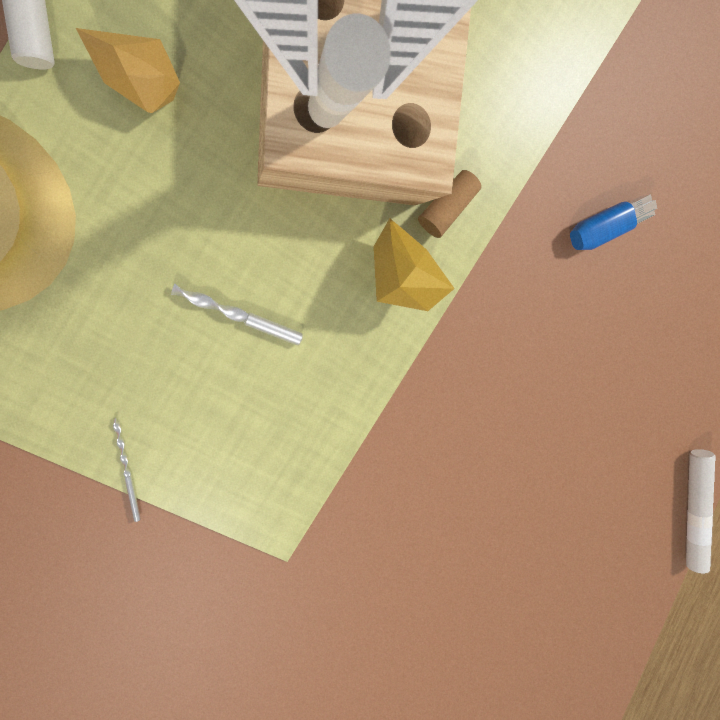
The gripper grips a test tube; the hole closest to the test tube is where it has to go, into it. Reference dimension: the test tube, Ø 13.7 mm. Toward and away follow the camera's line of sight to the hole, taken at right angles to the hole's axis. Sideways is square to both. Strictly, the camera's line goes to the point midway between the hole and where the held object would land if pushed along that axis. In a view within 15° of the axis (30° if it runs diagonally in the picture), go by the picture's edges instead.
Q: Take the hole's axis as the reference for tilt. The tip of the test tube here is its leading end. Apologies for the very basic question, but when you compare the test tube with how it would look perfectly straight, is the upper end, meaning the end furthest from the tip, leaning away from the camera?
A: No
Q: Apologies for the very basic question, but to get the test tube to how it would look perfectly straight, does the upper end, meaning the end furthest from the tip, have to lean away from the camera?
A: Yes
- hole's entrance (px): (315, 109)
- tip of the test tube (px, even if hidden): (326, 107)
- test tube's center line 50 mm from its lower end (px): (340, 83)
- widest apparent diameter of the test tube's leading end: 38 px
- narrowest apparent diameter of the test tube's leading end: 33 px
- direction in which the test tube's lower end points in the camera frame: [-0.14, -0.36, 0.92]
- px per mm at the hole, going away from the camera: 2.7
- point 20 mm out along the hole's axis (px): (325, 90)
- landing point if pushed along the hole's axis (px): (324, 111)
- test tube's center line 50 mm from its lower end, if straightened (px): (363, 49)
